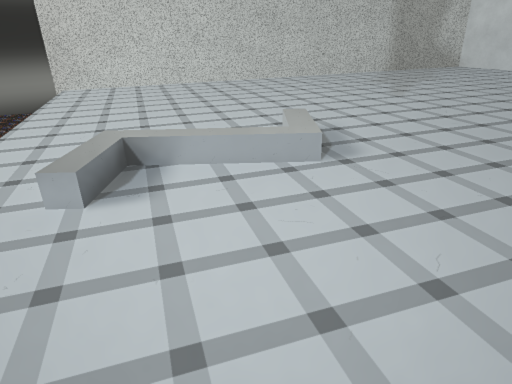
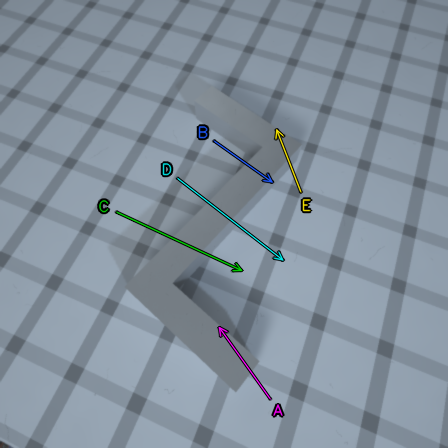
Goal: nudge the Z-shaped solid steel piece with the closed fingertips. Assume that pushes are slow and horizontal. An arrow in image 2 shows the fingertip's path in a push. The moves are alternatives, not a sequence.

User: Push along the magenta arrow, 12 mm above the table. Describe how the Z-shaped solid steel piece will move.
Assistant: It slides, and turns clockwise by about 10° (seen from above).

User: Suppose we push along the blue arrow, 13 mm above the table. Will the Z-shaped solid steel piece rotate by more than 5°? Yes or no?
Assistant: Yes

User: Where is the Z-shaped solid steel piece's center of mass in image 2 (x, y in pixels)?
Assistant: [221, 215]
